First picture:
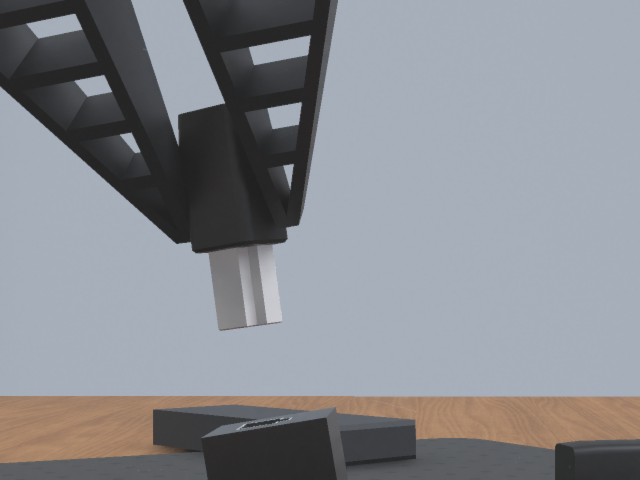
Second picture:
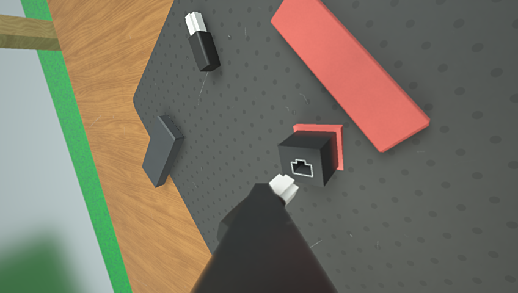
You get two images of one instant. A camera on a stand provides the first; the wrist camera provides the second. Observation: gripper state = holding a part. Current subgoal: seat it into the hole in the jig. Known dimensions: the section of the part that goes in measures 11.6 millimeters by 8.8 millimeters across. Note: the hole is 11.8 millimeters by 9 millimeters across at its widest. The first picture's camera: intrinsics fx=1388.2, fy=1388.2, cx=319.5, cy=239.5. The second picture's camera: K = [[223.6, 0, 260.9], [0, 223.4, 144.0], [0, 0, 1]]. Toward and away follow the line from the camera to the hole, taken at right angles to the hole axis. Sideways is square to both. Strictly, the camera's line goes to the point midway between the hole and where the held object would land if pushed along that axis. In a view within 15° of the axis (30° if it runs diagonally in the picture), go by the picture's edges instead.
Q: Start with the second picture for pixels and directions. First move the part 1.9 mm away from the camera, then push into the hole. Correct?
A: Not yet. Turn the part 28° counterclockwise, as seen from its tail end. Then make that move, and slide it straight in.
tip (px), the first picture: [251, 326]
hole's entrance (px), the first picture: [260, 423]
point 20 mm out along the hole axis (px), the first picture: [242, 318]
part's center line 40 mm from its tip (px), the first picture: [223, 117]
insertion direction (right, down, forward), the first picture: [0.17, 0.98, -0.06]
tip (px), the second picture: [287, 184]
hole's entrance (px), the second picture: [301, 169]
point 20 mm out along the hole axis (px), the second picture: [283, 188]
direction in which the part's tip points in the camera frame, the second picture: [0.58, -0.38, 0.72]
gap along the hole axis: 18.3 mm
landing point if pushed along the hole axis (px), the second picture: [303, 167]
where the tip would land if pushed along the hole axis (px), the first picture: [267, 423]
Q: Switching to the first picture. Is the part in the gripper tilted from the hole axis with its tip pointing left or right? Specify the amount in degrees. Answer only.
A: left, 2°
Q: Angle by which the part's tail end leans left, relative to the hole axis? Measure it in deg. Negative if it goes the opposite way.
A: -2
